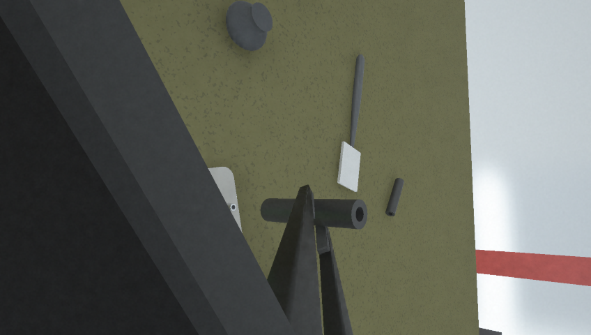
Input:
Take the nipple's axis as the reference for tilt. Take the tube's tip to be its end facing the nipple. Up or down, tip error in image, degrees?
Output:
Up 2.1°
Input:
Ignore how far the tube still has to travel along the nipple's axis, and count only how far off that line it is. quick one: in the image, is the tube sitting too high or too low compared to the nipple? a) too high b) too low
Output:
b
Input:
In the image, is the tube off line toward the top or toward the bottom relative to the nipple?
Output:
Toward the bottom
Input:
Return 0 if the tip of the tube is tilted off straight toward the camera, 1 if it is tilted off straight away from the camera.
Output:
1
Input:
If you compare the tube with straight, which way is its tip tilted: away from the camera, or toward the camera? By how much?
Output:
Away from the camera, 1.9 degrees
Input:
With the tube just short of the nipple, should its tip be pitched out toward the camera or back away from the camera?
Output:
Out toward the camera
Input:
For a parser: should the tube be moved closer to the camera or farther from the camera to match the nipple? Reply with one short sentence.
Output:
It should be moved farther from the camera.
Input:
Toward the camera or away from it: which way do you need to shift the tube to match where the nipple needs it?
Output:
Away
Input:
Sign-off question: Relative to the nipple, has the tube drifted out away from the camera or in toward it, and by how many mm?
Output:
In toward the camera, 2.1 mm
